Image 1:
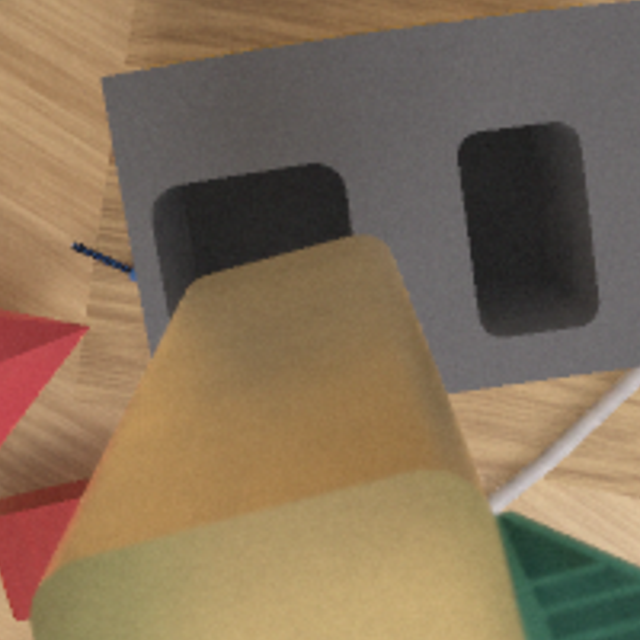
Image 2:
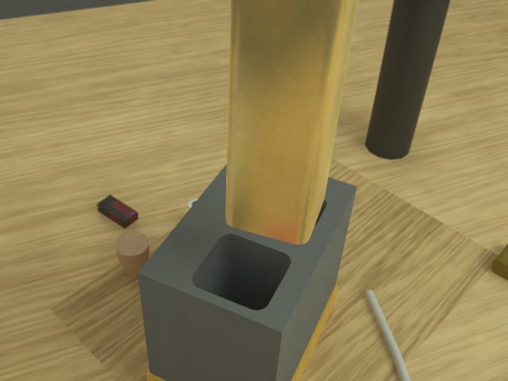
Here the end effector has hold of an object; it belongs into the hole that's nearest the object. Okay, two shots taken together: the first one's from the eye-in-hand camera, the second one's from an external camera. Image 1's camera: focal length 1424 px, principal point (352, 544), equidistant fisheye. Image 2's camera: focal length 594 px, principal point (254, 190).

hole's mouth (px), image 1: (259, 270)
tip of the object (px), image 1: (308, 358)
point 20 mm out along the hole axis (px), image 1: (255, 285)
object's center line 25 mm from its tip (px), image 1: (307, 390)
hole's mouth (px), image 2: (242, 269)
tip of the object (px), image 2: (276, 207)
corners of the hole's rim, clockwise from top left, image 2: (224, 230), (295, 256), (263, 314), (187, 283)
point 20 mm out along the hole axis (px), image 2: (244, 242)
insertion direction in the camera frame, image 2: [-0.05, 0.75, 0.66]
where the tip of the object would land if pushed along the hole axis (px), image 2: (270, 266)
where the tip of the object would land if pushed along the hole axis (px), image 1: (308, 317)
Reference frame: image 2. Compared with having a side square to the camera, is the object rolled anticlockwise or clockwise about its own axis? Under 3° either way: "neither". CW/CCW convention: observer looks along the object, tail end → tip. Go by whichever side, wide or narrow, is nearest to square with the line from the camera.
clockwise
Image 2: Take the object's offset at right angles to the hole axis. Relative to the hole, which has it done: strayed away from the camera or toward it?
away
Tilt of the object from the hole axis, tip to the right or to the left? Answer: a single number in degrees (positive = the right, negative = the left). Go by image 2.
0
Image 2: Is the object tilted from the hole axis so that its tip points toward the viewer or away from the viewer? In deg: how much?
0°
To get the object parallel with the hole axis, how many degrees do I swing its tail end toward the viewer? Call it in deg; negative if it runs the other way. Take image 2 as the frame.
0
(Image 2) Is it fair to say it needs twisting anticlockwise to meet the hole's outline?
No
